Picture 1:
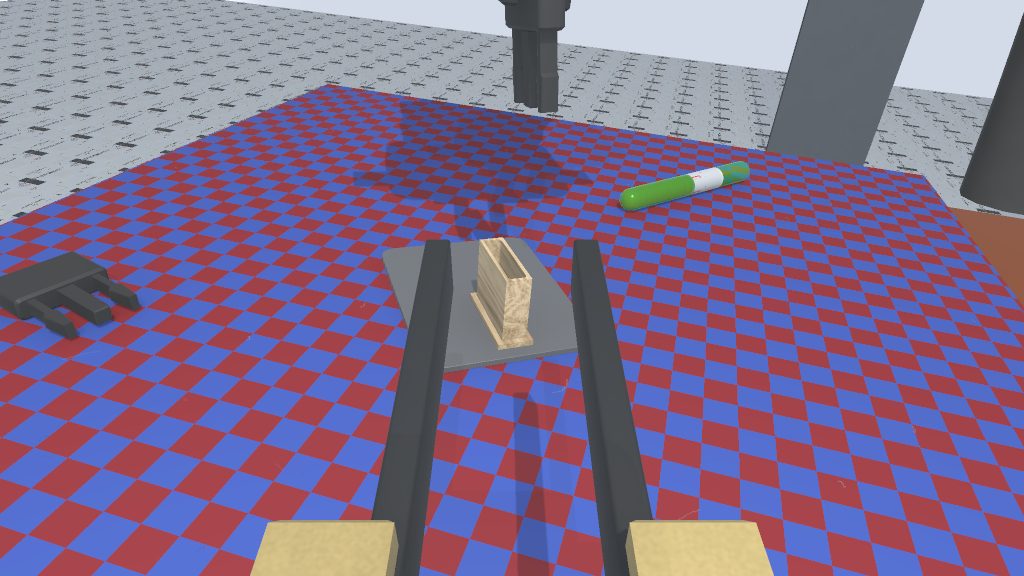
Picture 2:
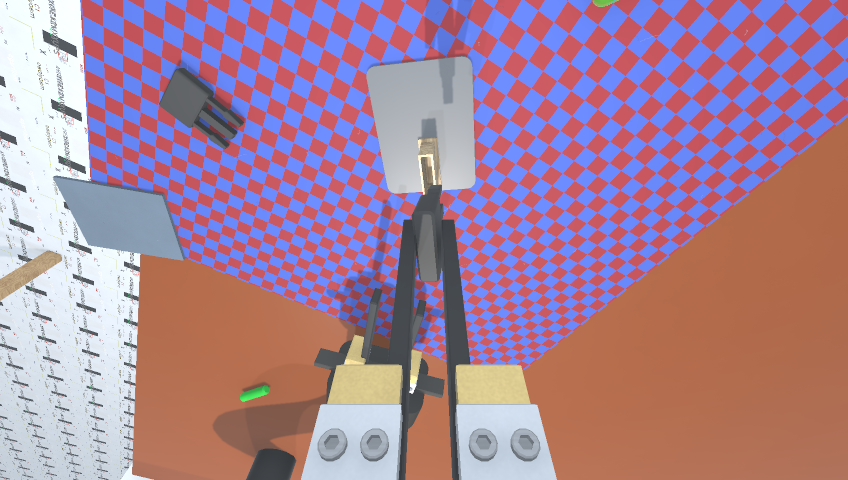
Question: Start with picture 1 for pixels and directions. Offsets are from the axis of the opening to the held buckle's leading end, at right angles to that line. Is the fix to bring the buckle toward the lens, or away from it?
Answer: Toward the lens, 8.5 mm.

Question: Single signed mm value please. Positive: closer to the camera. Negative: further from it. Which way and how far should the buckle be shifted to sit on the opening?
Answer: 8.5

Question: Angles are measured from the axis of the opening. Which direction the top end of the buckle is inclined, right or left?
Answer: It is inclined to the left.

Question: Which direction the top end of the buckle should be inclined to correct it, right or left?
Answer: It should be inclined to the right.

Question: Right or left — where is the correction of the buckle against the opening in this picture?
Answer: Left

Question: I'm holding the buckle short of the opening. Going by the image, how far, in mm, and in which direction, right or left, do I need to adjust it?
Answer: 6.0 mm, left

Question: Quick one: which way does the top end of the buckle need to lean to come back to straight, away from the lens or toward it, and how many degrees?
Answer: Toward the lens, 6.4°
